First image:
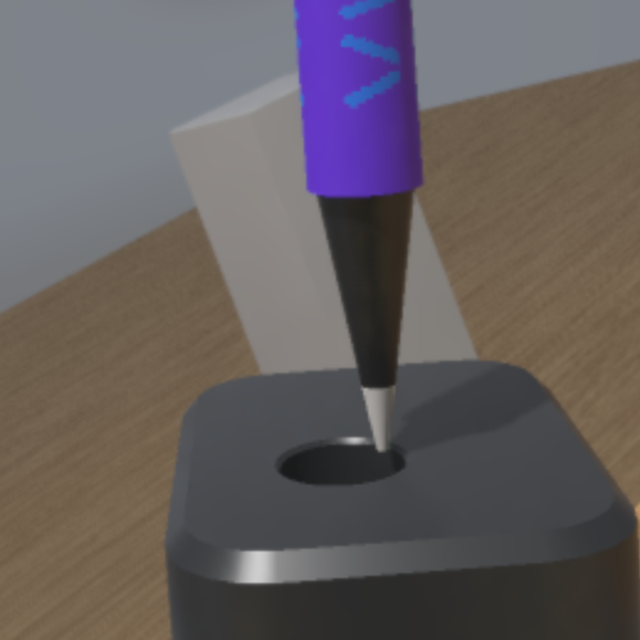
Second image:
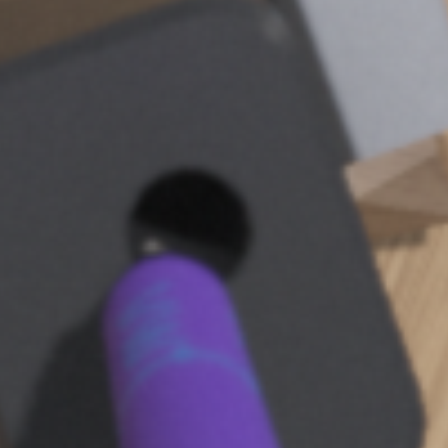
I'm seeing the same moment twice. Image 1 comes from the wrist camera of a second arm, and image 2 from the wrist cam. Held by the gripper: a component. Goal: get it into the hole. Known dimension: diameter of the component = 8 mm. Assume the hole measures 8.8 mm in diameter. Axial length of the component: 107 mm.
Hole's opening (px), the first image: (342, 460)
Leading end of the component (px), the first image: (382, 449)
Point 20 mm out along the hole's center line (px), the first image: (322, 174)
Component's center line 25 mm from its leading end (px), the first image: (358, 90)
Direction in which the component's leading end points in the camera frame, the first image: [0.07, 1.00, 0.04]
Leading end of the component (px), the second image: (151, 249)
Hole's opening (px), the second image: (188, 233)
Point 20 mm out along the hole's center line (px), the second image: (212, 311)
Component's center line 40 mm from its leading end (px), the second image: (194, 434)
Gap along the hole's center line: 0.6 mm
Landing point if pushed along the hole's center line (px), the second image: (150, 246)
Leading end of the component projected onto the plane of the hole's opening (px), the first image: (383, 457)

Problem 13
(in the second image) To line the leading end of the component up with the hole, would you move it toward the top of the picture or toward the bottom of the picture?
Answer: Up

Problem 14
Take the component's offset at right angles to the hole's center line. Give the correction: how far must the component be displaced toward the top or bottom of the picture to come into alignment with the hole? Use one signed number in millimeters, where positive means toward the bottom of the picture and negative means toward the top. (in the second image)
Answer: -0.9 mm

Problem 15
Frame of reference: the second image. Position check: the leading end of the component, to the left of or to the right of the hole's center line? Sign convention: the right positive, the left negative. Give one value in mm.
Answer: -2.7

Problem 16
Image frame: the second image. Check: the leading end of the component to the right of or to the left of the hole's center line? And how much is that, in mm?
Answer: Left, 2.7 mm
